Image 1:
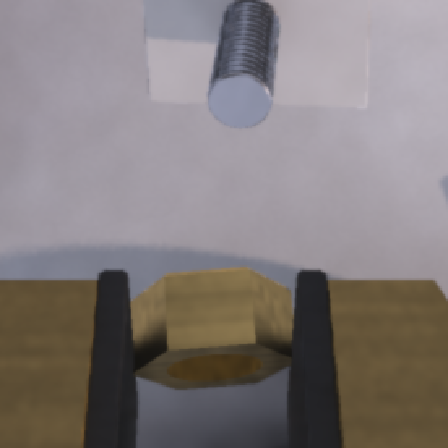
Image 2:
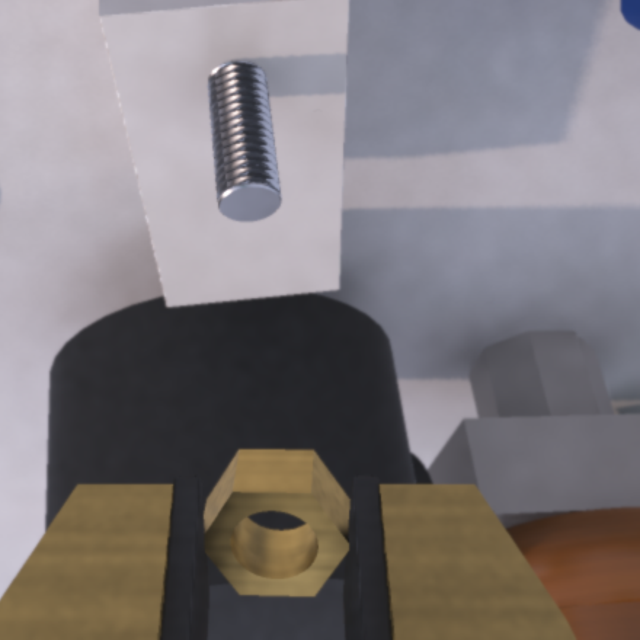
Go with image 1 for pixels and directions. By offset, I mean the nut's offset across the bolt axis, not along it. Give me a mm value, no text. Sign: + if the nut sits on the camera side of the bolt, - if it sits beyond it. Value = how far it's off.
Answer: 1.5
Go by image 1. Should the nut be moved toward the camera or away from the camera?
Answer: away from the camera
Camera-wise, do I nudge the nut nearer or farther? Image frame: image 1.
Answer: farther
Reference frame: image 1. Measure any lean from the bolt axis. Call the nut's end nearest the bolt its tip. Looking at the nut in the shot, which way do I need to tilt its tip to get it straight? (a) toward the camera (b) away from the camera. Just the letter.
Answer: b
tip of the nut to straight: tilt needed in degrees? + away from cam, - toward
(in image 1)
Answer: +29°
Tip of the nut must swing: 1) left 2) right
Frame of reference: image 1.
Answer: 2
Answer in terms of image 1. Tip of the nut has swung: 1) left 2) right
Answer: 1
